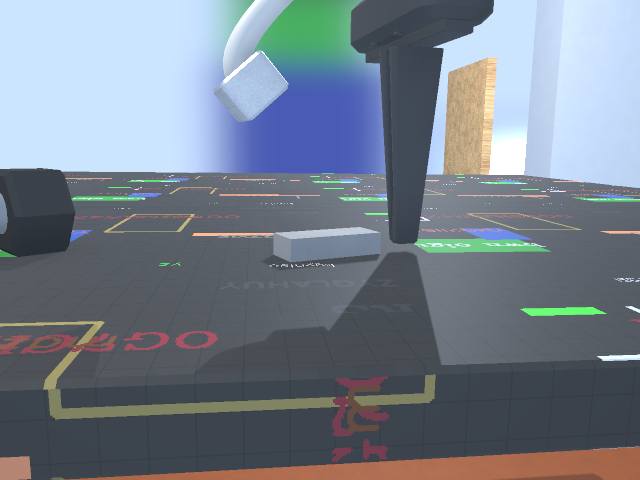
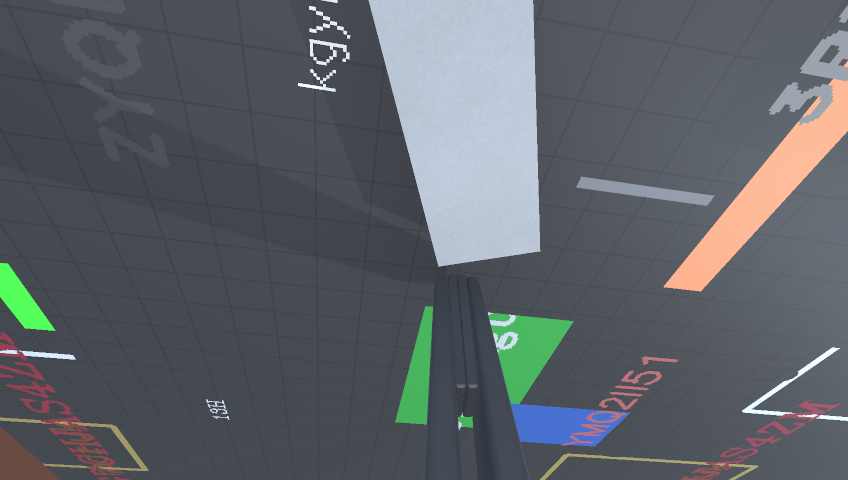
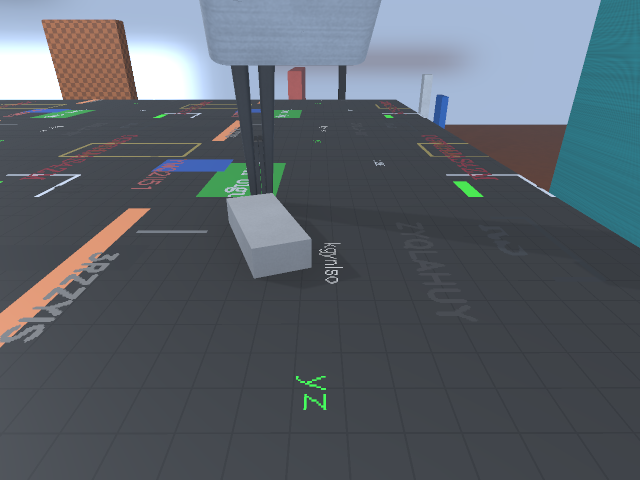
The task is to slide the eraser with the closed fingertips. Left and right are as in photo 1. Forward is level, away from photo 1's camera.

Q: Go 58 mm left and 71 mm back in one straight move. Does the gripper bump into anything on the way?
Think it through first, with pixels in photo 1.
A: Path of the gripper's tip: (403, 242) to (306, 265)
Height above the table: 5 mm to 5 mm
After 12 mm, a finger hits the eraser at (380, 232).
Answer: Yes.
